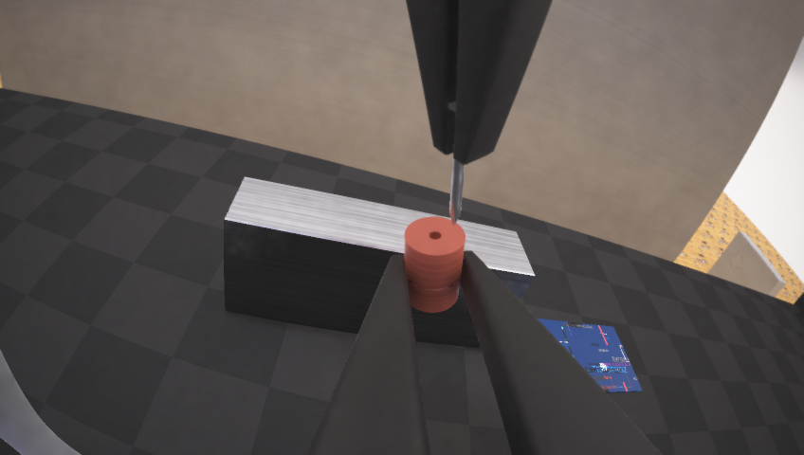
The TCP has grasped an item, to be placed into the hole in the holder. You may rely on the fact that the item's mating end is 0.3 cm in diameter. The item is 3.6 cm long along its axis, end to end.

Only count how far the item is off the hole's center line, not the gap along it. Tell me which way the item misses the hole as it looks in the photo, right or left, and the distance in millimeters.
Right, 5 millimeters
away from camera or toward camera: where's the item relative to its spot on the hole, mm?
toward camera, 1 mm
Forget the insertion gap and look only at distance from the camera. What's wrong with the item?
Too close to the camera.
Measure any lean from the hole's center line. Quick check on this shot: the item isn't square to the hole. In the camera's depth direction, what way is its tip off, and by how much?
Away from the camera, 2°
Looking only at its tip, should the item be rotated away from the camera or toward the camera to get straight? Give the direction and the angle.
Toward the camera, 2°
